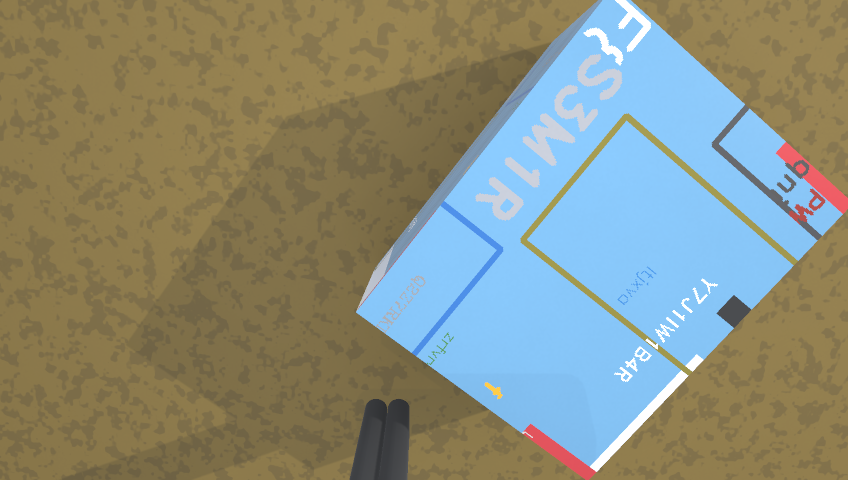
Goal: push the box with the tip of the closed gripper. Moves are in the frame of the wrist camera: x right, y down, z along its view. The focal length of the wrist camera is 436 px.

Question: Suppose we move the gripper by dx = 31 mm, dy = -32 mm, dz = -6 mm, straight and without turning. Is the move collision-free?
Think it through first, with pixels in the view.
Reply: Path of the gripper's tip: (387, 415) to (489, 316)
Height above the table: 15 mm to 15 mm
After 24 mm, a finger hits the box at (459, 348).
Answer: No

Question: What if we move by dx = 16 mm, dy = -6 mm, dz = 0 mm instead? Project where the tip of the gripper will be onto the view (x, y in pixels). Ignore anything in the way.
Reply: (440, 395)

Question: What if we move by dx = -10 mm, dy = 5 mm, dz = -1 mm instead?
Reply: (355, 433)
